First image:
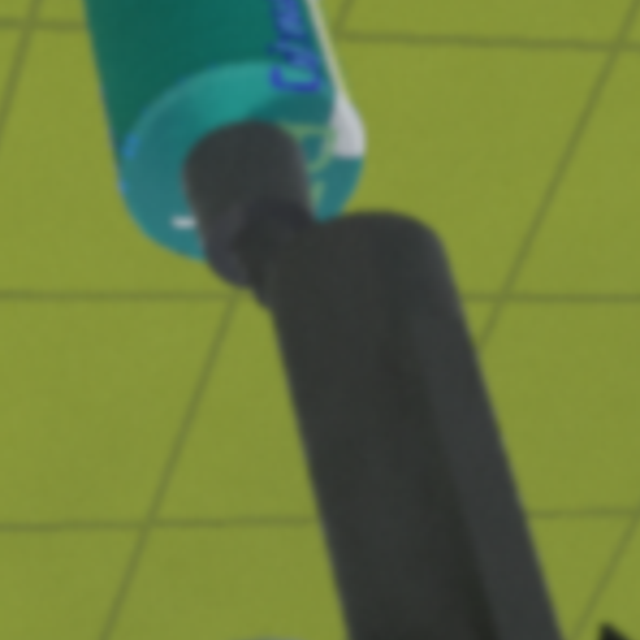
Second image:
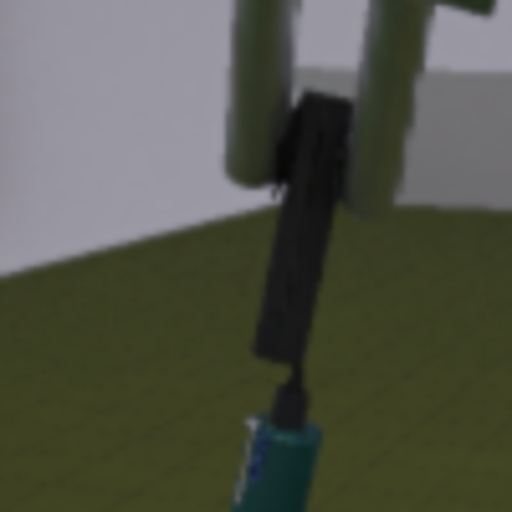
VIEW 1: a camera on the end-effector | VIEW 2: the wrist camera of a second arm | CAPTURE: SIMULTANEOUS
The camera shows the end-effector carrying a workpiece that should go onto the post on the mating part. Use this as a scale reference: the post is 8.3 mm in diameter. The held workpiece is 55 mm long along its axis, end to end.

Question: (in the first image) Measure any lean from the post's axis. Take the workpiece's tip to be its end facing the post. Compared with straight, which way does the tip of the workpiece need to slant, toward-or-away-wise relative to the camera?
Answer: Away from the camera
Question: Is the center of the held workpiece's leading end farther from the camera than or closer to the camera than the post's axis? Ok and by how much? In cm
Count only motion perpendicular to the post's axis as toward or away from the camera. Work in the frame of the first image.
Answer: closer, 0.14 cm
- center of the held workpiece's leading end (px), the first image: (354, 272)
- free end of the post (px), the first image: (275, 296)
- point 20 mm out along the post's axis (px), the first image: (332, 511)
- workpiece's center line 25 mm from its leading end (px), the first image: (440, 587)
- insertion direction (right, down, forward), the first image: [-0.04, -0.65, 0.76]
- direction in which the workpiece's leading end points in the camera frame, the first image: [-0.06, -0.73, 0.68]
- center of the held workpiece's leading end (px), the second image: (277, 358)
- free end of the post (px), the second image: (298, 367)
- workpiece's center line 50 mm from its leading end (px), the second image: (325, 119)
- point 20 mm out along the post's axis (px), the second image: (318, 277)
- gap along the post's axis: 0.15 cm
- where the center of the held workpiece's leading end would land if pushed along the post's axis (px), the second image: (276, 365)
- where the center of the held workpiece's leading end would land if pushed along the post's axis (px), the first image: (350, 257)
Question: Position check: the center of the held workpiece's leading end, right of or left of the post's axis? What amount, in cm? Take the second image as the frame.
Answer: left, 0.47 cm
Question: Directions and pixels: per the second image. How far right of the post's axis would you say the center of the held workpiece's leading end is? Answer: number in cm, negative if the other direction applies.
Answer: -0.47
